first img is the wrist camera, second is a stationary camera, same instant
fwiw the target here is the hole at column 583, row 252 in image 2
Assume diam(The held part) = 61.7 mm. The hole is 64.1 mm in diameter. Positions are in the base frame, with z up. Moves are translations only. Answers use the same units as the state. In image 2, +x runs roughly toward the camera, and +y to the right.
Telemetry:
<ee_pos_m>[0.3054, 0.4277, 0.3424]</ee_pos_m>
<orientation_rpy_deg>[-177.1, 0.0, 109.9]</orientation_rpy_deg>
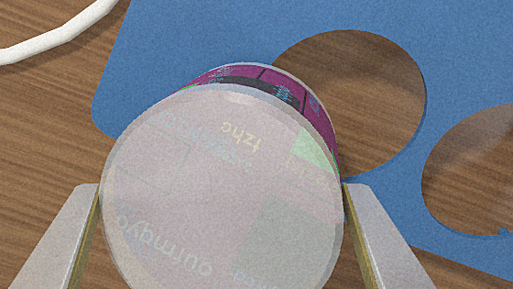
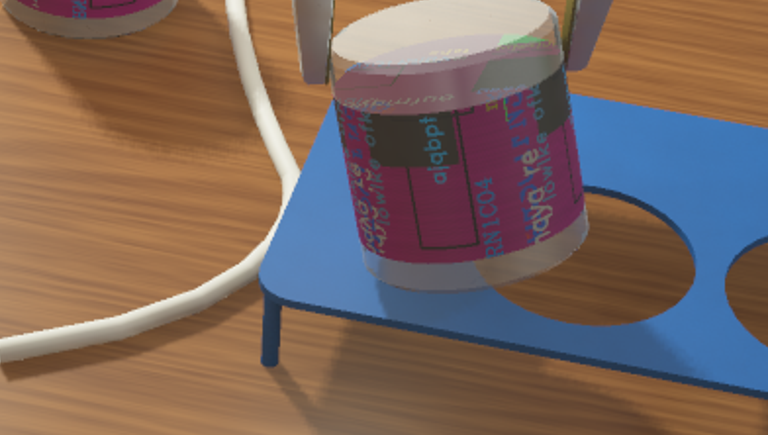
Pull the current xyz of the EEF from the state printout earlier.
[0.3054, 0.4277, 0.3424]
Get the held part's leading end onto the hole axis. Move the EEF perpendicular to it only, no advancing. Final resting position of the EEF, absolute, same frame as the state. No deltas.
[0.2857, 0.4566, 0.3424]
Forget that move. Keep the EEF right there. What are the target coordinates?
[0.3054, 0.4277, 0.3424]
